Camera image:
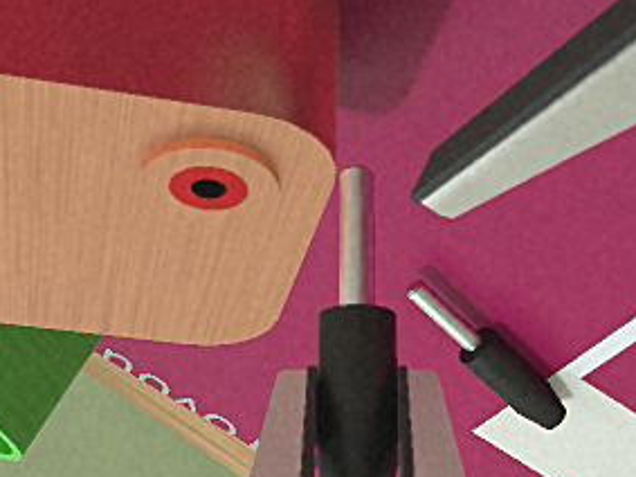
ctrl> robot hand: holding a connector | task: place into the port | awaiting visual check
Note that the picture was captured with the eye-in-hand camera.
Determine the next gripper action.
Tilt the connector's back end 9° towards the camera, pivoting on its tip. Move the connector 1.75 cm left and 0.61 cm away from the camera. Then push it straight in.

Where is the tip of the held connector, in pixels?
[357, 170]

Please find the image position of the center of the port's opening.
[208, 188]

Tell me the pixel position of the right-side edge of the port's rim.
[226, 189]

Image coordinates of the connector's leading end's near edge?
[358, 165]

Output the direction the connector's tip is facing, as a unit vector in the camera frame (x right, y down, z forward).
[0.00, -0.93, 0.36]

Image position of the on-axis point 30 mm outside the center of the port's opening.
[189, 420]

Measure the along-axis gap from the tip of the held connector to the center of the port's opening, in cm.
0.04

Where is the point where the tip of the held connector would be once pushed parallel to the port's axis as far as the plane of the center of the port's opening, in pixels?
[357, 167]
